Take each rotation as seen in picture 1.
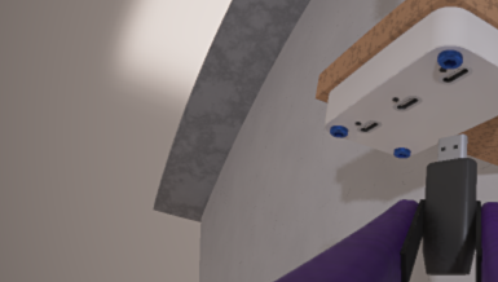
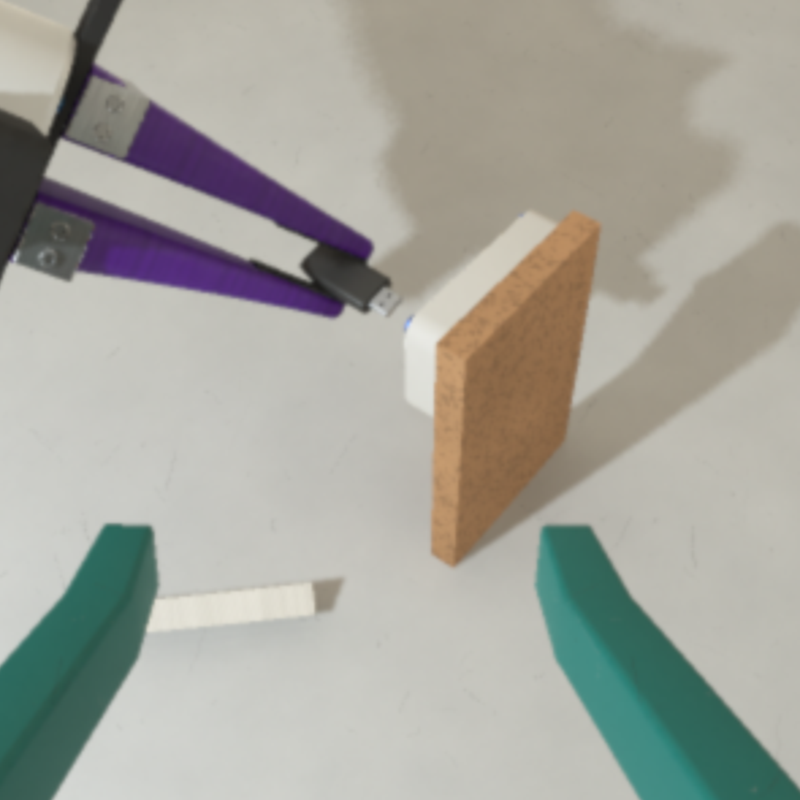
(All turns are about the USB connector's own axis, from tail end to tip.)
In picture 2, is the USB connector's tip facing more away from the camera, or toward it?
Toward
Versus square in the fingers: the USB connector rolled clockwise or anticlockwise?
Anticlockwise
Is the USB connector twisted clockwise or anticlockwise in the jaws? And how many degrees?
Anticlockwise, 29°
